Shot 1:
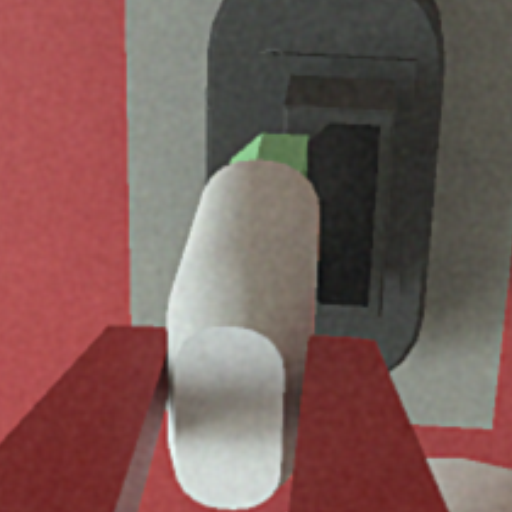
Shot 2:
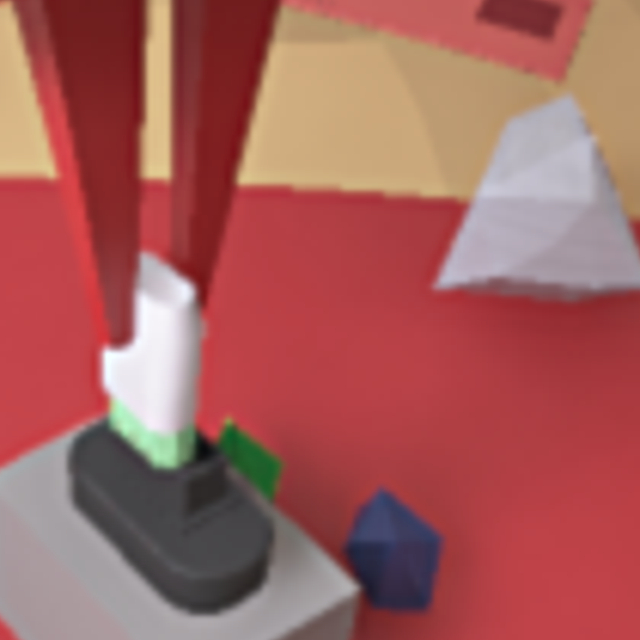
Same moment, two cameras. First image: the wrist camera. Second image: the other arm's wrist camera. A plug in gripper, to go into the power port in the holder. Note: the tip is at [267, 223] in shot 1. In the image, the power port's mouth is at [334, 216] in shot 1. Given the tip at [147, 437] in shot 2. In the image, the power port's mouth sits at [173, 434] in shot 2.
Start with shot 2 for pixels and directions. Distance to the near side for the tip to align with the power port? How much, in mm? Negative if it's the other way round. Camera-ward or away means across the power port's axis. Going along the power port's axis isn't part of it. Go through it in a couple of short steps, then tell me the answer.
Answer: Shot 2: tip at [147, 437], power port at [173, 434]
Shot 1: tip at [267, 223], power port at [334, 216]
Let g be the gap along the axis, d the offset away from shot 2's camera, and s the offset to the right in shot 2
s ≈ -4.9 mm
In shot 2 it looks -0.9 mm out along the axis: 0.71 g + 0.7 d + 0.01 s = -0.9
In shot 1 it looks 1.1 mm out along the axis: 0.35 g - 0.74 d + 0.58 s = 1.1
Solving: g = 2.8 mm, d = -4.0 mm
Answer: -4.0
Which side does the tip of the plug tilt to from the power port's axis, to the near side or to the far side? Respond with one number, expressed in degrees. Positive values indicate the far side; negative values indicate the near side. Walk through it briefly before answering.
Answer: Tip at [147, 437]
30 mm back along its center line: [153, 317]
If it were straight, that would be at [151, 315]
The difference has a component of 1.8 px to the near side
At about 3.7 px/mm, that's 1.8 / 3.7 = 0.5 mm
Its back end leans asin(0.5 / 30) = 1° that way, so its tip points to the far side
Answer: 1
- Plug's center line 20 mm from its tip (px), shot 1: [250, 312]
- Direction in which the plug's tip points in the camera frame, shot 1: [0.06, -0.48, 0.88]
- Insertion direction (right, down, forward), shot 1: [0.06, -0.46, 0.89]
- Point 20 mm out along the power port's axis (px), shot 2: [177, 356]
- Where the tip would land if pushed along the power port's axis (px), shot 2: [147, 447]
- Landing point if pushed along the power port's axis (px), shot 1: [269, 213]
